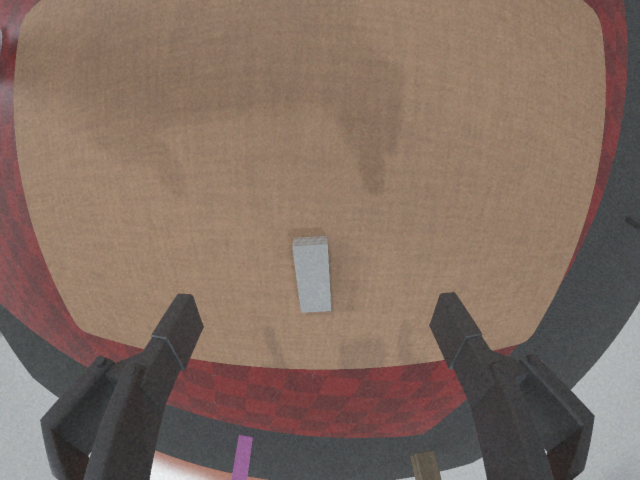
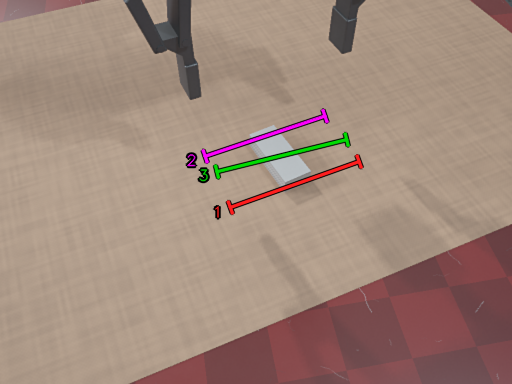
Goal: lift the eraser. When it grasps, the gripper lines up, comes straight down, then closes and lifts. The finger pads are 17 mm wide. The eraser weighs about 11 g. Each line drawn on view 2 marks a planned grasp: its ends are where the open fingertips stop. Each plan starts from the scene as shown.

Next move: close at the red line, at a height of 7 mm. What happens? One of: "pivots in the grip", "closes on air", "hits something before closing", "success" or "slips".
success

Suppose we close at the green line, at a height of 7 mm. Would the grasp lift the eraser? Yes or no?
Yes

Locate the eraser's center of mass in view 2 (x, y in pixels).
(278, 157)
